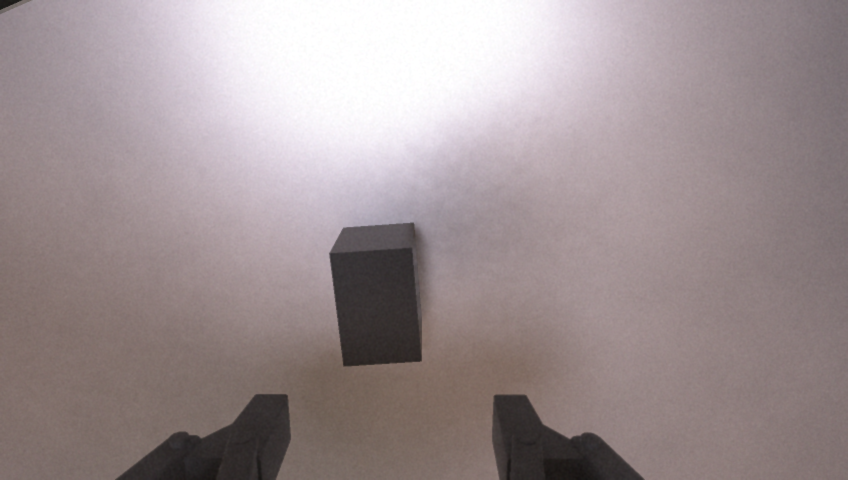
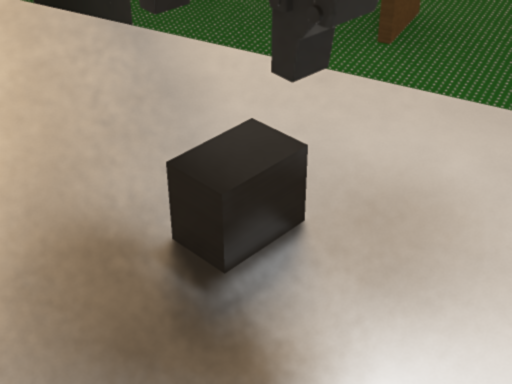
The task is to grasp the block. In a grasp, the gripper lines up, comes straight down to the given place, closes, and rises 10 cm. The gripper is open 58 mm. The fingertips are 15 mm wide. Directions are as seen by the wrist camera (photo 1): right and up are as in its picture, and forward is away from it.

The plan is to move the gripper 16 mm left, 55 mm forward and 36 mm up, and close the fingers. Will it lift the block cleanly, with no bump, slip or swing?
Yes
